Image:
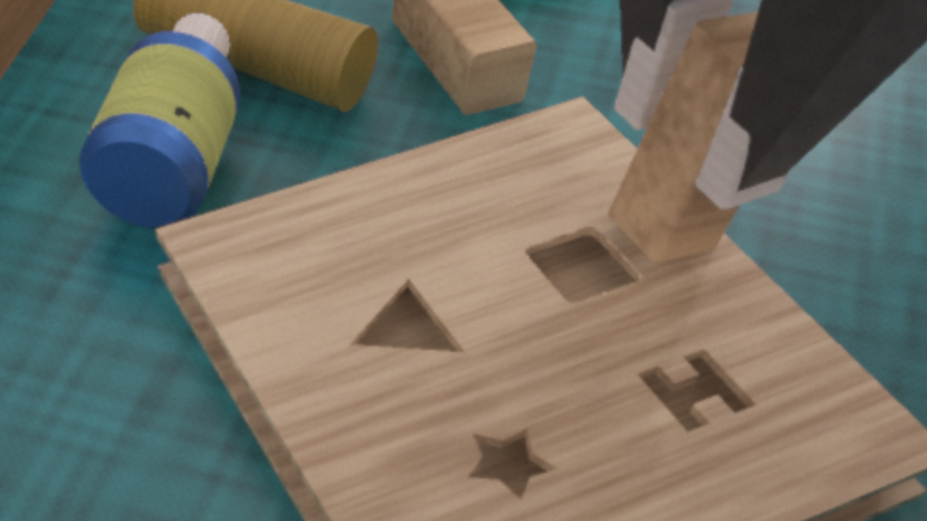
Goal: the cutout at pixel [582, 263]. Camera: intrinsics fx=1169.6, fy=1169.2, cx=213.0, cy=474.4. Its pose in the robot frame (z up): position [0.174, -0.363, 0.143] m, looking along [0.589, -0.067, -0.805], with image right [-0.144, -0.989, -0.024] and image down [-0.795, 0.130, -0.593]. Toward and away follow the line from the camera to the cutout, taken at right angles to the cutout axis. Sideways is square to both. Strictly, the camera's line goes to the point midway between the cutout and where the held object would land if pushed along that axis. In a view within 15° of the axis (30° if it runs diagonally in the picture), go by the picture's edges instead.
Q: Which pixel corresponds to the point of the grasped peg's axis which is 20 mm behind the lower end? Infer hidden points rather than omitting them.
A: [720, 115]
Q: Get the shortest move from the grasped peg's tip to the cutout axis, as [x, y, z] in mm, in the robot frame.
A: [-3.7, 13.3, 0.0]
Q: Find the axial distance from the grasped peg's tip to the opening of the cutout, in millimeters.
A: 1.5 mm
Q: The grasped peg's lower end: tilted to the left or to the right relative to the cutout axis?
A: Left
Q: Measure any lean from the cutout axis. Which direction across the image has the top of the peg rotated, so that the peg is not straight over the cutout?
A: Right
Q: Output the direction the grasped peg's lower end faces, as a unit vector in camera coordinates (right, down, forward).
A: [-0.11, 0.63, 0.77]
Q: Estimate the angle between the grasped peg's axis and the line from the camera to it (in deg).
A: 57°
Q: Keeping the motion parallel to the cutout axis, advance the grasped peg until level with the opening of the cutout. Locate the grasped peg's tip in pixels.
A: [658, 237]
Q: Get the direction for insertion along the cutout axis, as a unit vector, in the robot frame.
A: [0.00, 0.00, -1.00]
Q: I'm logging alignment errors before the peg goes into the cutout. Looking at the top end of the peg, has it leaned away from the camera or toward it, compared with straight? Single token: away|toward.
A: away
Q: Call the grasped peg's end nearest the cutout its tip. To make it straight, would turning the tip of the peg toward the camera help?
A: No
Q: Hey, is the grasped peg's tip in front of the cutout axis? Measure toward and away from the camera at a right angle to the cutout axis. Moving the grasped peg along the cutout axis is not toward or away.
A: No
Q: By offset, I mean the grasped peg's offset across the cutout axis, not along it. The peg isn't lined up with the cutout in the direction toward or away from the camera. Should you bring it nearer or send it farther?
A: Nearer
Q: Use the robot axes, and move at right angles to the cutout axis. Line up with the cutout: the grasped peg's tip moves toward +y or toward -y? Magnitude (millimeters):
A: +y, 13.3 mm
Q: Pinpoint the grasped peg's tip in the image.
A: [661, 229]
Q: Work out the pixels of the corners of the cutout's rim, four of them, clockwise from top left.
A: [522, 249], [593, 225], [643, 278], [570, 304]
